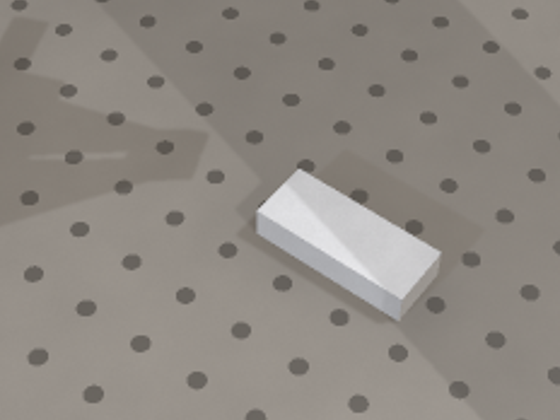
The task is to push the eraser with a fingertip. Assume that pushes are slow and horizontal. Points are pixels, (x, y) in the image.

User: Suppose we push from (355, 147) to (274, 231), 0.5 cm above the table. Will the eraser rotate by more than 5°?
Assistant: Yes.
